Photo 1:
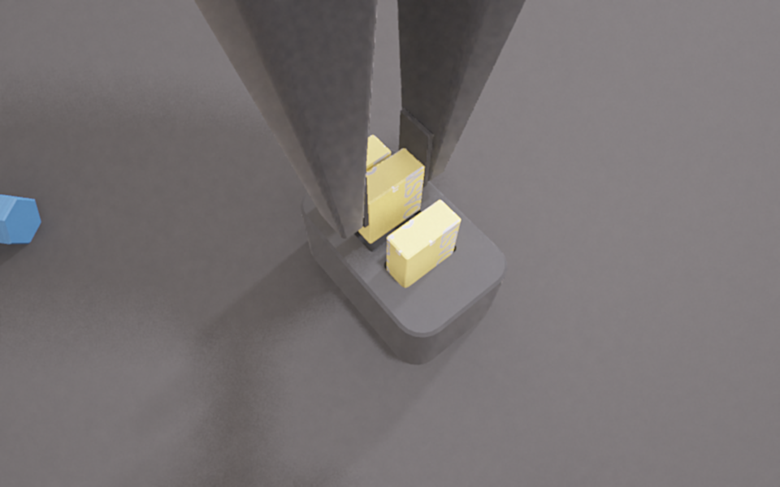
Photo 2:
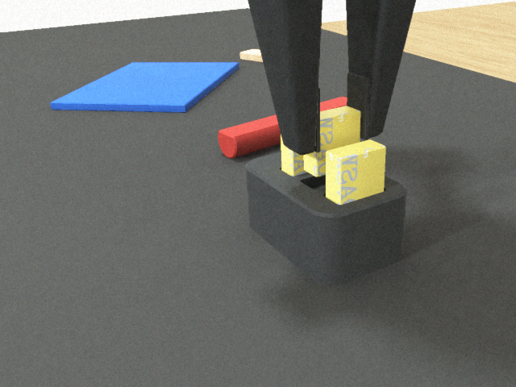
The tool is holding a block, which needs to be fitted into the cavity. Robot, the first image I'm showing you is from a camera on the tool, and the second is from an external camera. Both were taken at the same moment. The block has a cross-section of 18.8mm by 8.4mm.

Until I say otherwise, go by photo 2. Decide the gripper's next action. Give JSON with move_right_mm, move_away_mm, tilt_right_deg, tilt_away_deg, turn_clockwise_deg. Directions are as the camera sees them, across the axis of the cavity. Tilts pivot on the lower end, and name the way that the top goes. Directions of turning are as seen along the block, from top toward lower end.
{"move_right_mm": -0.6, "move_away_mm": -0.3, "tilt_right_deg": 0, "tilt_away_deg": 0, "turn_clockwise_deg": 0}
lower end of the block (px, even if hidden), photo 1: (386, 216)
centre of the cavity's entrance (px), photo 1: (388, 222)
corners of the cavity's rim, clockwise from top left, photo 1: (350, 230), (403, 193), (425, 215), (372, 253)
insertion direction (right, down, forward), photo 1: [-0.01, 0.48, 0.88]
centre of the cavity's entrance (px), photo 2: (330, 178)
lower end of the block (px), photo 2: (331, 168)
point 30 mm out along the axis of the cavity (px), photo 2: (330, 97)
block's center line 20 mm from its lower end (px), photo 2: (331, 114)
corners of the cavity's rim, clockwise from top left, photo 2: (298, 180), (344, 167), (361, 176), (314, 190)
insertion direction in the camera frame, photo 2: [0.05, 0.90, 0.42]
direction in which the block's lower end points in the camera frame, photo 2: [0.05, 0.90, 0.43]
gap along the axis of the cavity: 3.9 mm
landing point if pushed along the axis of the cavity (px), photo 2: (331, 178)
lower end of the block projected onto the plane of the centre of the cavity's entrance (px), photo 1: (386, 223)
